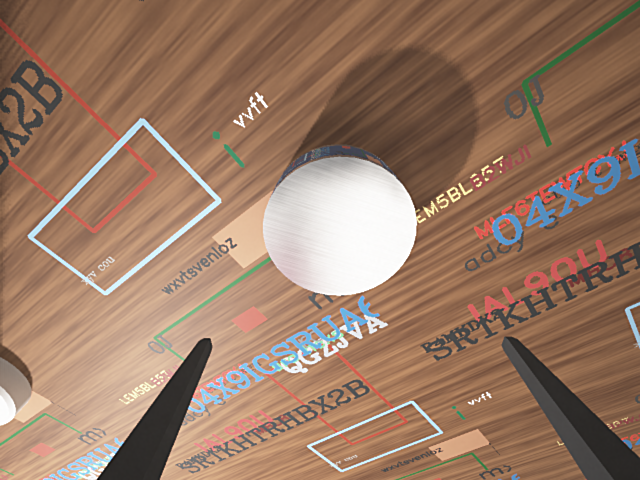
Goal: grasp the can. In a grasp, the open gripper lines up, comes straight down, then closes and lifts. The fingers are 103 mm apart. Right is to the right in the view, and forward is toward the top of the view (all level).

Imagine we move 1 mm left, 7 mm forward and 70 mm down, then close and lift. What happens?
The fingers miss it, and close on air.

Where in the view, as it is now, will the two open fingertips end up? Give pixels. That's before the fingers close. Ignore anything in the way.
(249, 236) and (437, 234)

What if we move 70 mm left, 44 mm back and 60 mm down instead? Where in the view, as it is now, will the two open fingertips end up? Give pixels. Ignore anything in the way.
(141, 318) and (312, 317)

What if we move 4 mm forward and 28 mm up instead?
(175, 409) and (562, 409)
